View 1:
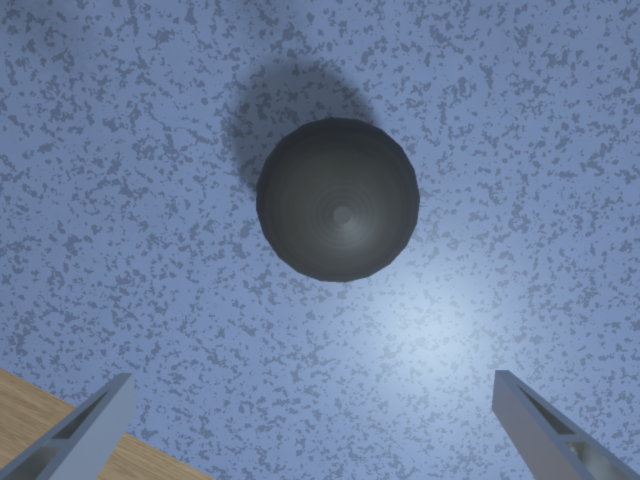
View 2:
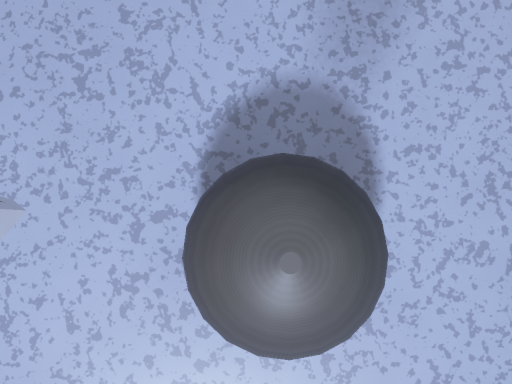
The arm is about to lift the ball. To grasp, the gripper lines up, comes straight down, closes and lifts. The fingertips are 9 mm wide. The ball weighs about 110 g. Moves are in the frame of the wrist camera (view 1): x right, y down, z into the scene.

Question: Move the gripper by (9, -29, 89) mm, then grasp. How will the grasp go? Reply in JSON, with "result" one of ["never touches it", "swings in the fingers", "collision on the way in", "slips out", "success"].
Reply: {"result": "slips out"}

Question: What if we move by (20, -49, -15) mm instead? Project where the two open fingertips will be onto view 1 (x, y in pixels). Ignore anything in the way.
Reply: (209, 154) and (630, 154)

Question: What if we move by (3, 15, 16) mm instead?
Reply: (173, 431) and (481, 428)

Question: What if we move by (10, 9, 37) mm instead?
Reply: (219, 381) and (478, 379)
